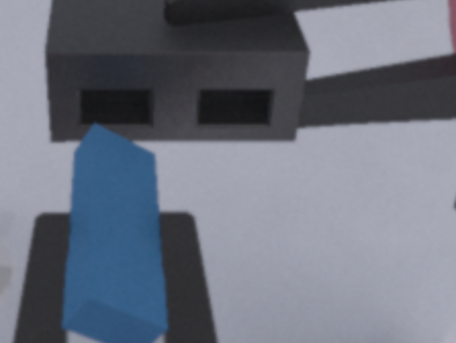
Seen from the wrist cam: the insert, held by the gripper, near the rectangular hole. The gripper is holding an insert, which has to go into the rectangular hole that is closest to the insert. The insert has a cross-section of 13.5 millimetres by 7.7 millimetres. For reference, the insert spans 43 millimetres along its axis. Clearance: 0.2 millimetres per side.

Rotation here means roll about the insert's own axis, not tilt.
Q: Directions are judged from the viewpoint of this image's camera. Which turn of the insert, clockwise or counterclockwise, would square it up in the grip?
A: Counterclockwise
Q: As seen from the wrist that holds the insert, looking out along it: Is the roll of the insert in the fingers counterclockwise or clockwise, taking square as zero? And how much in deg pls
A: Clockwise, 31.8°
